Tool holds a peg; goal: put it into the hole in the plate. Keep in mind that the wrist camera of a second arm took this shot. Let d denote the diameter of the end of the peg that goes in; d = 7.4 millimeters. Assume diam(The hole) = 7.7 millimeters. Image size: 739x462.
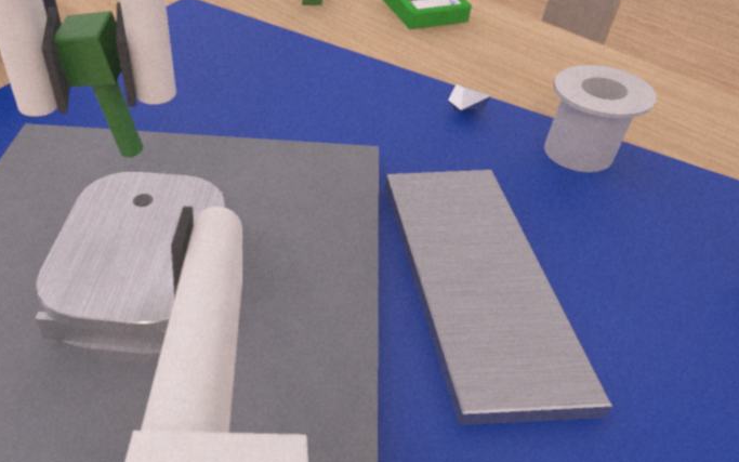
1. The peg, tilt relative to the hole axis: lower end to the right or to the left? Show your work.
Lower end at [133, 152]
30 mm back along its center line: [98, 68]
If it were straight, that would be at [116, 63]
The difference has a component of 18.3 px to the left
At about 3.69 px/mm, that's 18.3 / 3.69 = 5.0 mm
Its rear end leans asin(5.0 / 30) = 10° that way, so its lower end points to the right
Answer: Right

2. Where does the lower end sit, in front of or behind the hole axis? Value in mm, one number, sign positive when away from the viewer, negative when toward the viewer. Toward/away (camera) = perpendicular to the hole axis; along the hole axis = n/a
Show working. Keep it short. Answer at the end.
Lower end at [133, 152], hole at [142, 200]
Gap along the axis ≈ 35.5 mm
Pushed straight in, it lands at [148, 236]
Its miss has a component of 36.7 px toward the viewer
Scale that way ≈ 1.81 px/mm
Offset = 36.7 / 1.81 = 20.3 mm
Answer: -20.3
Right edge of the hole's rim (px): [153, 198]
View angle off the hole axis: 51 degrees
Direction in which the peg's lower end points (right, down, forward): [0.17, 0.66, 0.74]
